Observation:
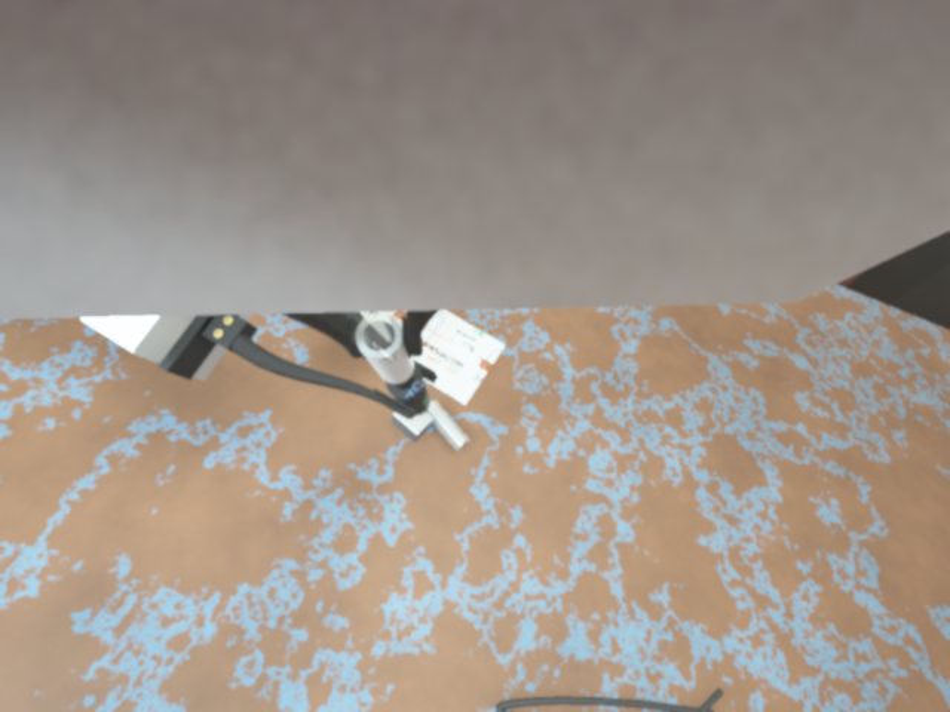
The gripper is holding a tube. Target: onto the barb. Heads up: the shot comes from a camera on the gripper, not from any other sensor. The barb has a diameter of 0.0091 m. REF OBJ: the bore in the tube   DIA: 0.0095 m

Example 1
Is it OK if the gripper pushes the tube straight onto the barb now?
Yes. It's lined up and straight, so push it straight on.
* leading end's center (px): (396, 366)
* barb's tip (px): (400, 374)
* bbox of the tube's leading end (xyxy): [378, 349, 414, 383]
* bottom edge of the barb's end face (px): (400, 382)
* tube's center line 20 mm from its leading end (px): (389, 354)
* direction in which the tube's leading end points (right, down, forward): [-0.05, 0.23, 0.97]
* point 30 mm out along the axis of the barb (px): (391, 358)
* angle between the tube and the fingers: 0°
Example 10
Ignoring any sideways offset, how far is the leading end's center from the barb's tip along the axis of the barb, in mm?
Hard to tell when looking along the axis: probably 12 to 32 mm. A look from the side would settle it.
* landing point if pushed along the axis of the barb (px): (400, 374)
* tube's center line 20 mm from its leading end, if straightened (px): (389, 354)
